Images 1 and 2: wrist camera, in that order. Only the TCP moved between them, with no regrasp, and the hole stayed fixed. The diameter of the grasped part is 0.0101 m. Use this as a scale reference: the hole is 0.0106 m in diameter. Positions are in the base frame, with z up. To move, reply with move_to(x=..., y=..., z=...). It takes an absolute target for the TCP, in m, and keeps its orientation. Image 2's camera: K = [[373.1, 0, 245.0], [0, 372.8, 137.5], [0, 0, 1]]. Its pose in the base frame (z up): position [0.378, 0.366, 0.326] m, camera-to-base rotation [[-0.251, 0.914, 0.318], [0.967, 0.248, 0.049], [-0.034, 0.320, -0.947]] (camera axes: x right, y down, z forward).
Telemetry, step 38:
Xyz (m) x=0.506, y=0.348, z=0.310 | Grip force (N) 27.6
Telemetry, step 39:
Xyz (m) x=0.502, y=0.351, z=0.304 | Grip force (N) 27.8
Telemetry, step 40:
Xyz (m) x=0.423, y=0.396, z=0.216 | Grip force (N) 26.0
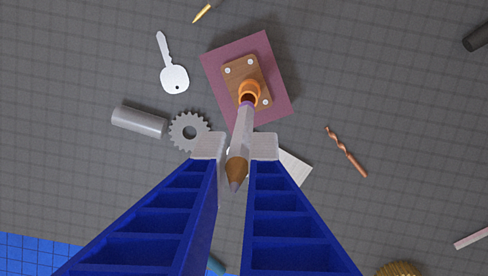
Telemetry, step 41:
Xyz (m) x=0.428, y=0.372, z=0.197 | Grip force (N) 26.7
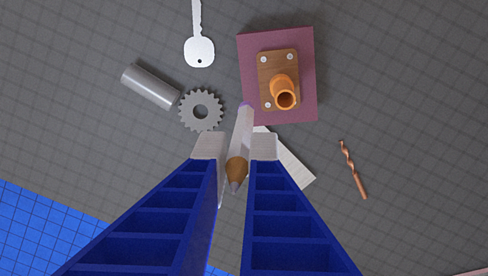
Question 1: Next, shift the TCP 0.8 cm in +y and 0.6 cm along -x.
move_to(x=0.422, y=0.380, z=0.197)
